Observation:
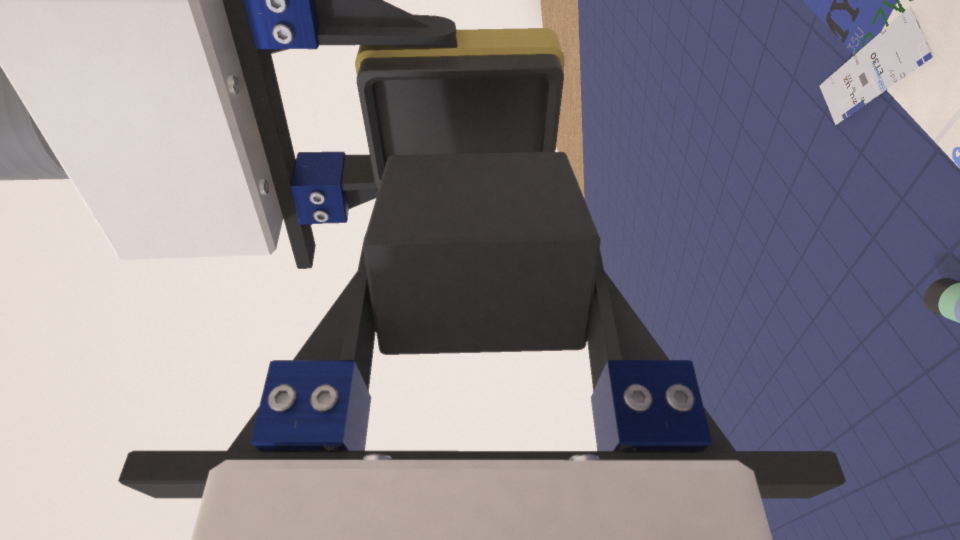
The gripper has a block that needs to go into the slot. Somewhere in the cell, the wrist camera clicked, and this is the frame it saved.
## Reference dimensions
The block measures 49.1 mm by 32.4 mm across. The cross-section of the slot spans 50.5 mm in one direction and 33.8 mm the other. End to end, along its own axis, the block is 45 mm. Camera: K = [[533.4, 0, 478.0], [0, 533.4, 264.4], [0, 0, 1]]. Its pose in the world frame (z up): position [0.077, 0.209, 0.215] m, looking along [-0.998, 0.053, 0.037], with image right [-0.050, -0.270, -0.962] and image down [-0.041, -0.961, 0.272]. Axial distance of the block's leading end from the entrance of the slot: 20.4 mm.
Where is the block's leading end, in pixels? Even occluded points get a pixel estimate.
[478, 204]
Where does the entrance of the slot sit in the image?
[462, 134]
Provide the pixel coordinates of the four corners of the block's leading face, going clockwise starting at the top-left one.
[390, 156], [563, 153], [555, 247], [401, 251]
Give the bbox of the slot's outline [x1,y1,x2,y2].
[369, 80, 550, 181]
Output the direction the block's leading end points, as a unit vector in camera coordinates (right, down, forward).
[-0.02, -0.56, 0.82]
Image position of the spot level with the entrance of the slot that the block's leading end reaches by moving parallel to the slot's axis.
[476, 163]
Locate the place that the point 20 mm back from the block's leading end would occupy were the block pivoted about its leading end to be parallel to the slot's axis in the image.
[480, 253]
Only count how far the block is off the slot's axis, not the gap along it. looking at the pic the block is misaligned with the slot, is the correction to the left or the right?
to the left
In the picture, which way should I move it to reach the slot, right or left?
left
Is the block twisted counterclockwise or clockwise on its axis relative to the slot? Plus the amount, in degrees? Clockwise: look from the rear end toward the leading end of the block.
0 degrees
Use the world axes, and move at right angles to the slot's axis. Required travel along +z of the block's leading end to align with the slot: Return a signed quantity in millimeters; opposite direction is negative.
2
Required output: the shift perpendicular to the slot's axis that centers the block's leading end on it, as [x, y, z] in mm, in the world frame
[8.2, 7.6, 1.7]
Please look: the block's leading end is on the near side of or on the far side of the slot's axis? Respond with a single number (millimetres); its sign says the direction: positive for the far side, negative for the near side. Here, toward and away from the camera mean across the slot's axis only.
11
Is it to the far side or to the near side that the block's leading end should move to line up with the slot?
near side
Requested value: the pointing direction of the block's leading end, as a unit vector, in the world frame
[-0.80, 0.59, -0.10]
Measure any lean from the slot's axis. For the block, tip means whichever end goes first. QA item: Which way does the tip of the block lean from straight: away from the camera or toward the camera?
The tip leans 12° away from the camera.
